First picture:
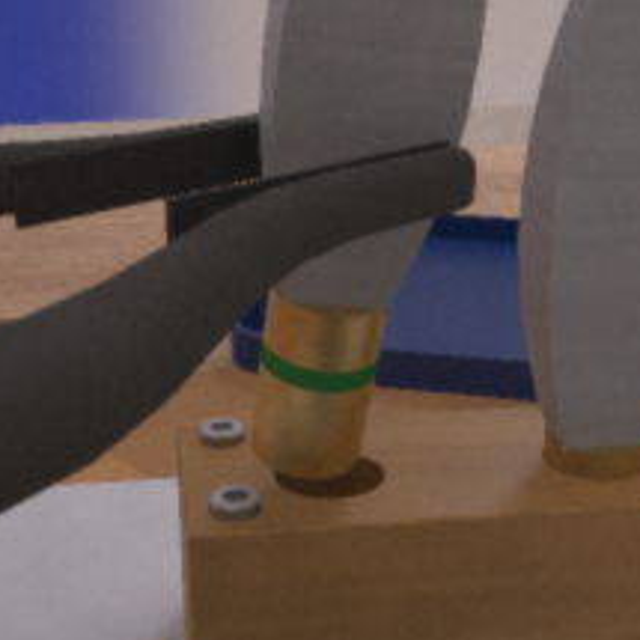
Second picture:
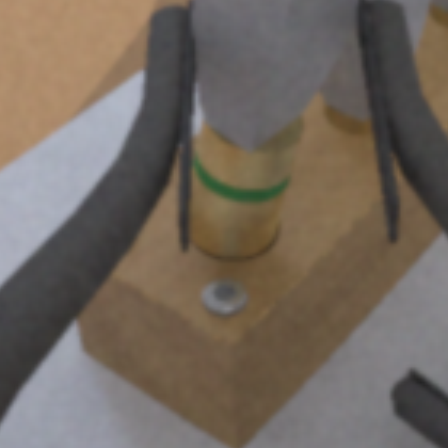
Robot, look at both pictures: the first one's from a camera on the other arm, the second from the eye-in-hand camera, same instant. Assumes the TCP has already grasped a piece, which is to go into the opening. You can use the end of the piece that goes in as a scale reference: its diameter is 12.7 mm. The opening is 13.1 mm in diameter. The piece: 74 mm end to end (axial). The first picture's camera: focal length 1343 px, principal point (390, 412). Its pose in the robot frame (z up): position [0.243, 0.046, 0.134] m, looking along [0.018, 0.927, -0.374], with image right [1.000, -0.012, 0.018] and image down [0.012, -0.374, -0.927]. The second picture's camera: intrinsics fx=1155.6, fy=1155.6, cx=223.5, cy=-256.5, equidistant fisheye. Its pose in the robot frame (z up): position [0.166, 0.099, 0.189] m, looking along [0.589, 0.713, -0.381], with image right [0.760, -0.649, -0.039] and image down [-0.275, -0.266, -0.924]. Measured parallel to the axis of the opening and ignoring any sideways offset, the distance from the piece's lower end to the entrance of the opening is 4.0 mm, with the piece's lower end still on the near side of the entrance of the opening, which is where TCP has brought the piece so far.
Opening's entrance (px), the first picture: (329, 474)
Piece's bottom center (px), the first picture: (304, 449)
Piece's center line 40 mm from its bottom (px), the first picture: (358, 110)
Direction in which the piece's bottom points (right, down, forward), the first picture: [-0.16, 0.86, 0.49]
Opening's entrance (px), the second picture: (234, 227)
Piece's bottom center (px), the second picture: (228, 225)
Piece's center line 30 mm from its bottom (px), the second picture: (268, 59)
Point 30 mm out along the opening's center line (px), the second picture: (226, 64)
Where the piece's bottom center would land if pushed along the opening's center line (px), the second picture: (229, 245)
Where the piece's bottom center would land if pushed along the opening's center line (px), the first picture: (305, 481)

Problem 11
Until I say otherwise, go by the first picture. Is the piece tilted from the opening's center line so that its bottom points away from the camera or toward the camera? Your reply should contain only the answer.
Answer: Away

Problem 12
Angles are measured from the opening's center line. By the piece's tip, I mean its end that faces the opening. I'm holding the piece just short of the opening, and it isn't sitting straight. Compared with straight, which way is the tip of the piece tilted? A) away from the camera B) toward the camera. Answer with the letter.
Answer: A

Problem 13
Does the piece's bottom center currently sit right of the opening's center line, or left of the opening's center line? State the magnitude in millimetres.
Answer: Left, 2.9 mm

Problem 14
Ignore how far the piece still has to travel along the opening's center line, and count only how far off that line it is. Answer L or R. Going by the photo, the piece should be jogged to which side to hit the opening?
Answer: R

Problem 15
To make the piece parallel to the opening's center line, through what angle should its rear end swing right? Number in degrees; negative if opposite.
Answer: -8

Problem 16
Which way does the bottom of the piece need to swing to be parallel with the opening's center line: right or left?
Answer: Right

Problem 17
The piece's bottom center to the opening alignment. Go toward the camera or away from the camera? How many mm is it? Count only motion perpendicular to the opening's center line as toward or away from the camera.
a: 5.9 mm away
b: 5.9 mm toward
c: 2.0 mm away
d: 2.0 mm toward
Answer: c

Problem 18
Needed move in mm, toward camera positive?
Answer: -2.0 mm

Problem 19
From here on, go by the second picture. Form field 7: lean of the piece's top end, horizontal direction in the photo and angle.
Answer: Right, 11°
